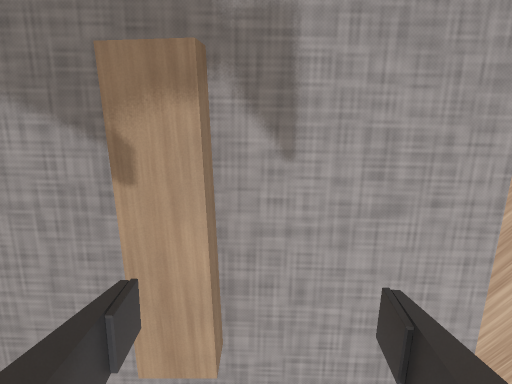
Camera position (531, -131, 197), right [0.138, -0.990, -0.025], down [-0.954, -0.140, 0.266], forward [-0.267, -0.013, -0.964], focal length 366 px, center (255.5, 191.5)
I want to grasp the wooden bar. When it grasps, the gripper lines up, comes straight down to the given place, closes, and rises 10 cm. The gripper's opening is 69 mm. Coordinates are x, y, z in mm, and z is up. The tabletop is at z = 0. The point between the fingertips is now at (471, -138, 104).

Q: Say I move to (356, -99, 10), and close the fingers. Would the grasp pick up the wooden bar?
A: No.
